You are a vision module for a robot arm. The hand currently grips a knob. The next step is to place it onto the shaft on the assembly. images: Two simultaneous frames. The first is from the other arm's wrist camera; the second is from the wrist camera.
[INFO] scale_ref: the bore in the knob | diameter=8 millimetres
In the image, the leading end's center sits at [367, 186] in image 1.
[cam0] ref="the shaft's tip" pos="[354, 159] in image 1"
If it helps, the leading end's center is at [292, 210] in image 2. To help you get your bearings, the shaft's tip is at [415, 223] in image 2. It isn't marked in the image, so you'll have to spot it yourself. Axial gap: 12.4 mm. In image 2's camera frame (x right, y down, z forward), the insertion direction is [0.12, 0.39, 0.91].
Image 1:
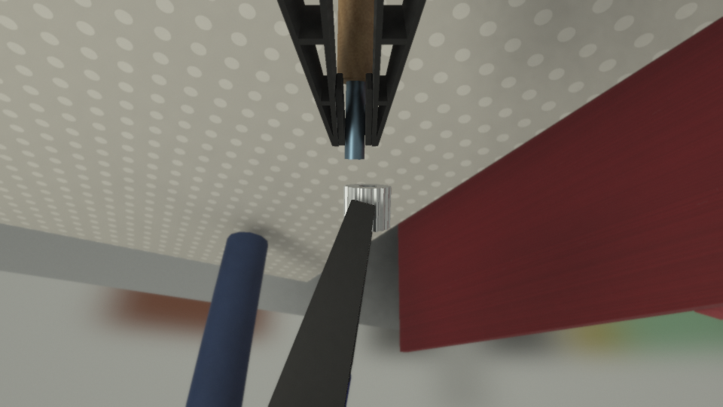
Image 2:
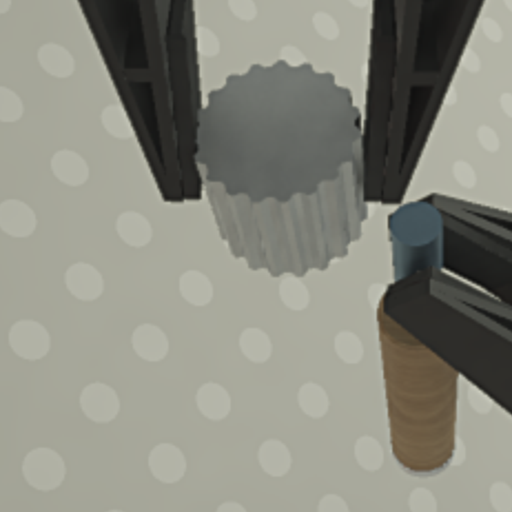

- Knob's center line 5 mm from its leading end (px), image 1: [367, 197]
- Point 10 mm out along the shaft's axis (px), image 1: [353, 184]
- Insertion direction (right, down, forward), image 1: [0.03, -0.98, -0.17]
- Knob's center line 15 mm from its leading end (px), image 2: [279, 146]
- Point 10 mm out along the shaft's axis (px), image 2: [414, 185]
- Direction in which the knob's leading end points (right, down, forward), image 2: [0.10, 0.38, 0.92]
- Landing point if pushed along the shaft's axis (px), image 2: [302, 256]
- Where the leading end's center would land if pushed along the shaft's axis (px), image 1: [368, 157]
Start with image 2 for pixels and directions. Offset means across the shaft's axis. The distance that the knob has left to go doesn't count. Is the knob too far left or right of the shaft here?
left
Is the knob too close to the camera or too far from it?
Too close
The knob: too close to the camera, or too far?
Too close
